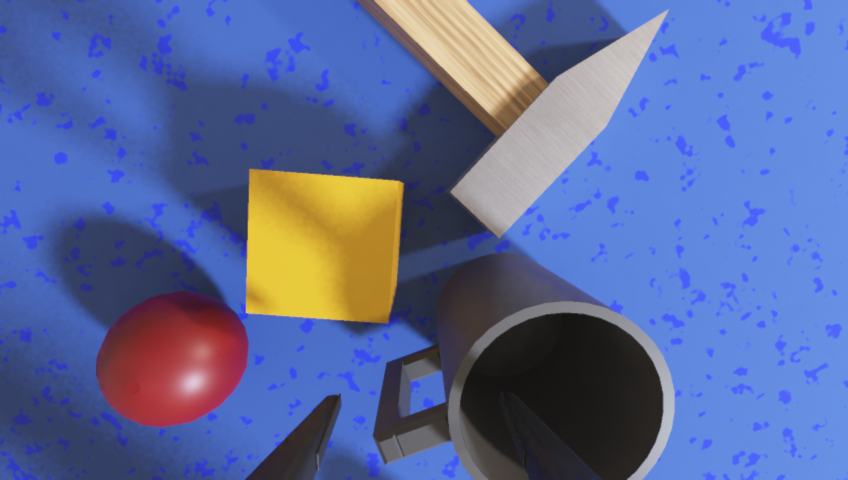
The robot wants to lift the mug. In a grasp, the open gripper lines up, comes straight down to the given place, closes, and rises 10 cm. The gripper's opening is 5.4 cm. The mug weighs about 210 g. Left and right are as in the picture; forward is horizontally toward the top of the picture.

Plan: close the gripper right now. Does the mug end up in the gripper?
Yes.
